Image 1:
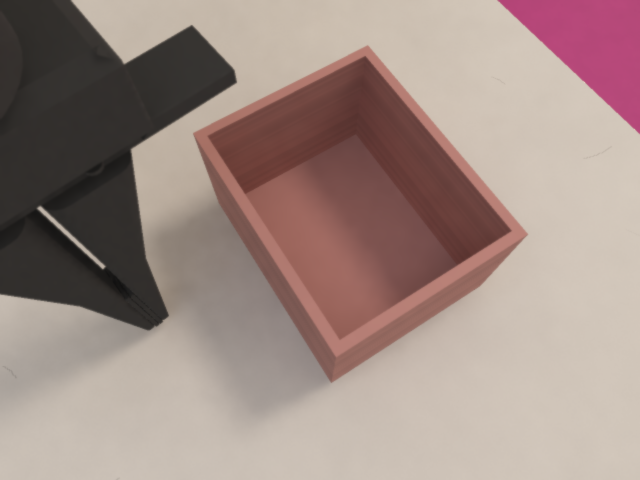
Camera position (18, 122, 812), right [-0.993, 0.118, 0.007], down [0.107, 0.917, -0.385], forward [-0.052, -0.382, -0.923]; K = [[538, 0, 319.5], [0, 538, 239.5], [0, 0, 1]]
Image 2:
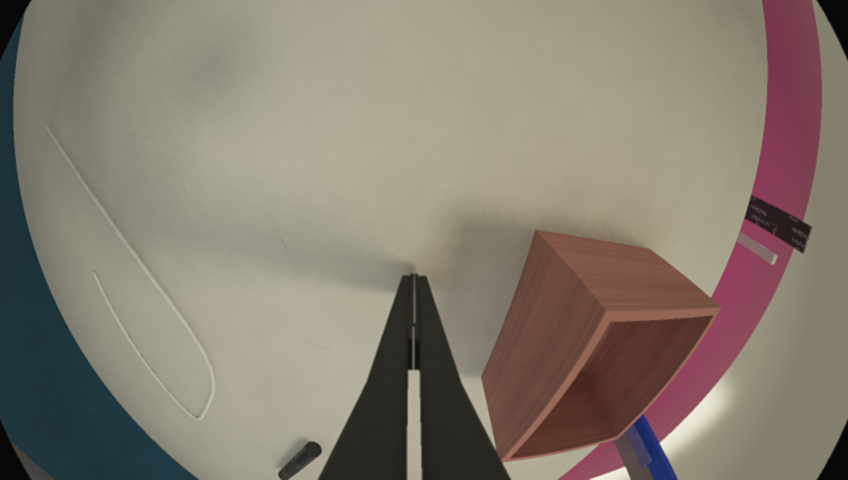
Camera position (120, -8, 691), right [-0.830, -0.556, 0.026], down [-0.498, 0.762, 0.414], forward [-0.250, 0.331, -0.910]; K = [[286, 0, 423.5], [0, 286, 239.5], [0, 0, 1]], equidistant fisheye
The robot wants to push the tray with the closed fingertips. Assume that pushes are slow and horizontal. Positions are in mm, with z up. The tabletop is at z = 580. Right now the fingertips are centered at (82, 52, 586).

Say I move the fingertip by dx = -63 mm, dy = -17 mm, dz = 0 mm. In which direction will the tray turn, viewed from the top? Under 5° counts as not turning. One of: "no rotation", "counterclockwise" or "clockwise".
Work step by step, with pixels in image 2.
The push goes from (414, 288) to (536, 317).
In image 2, it goes mostly right.
The center of mass is at (586, 347). Projected to the push's height, it's at (572, 325).
The push's line passes through the center of mass.
Pushing right, through the center of mass, slides it with almost no turn.
Answer: no rotation

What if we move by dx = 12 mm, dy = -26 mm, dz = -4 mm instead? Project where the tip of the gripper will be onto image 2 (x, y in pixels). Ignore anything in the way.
(423, 225)
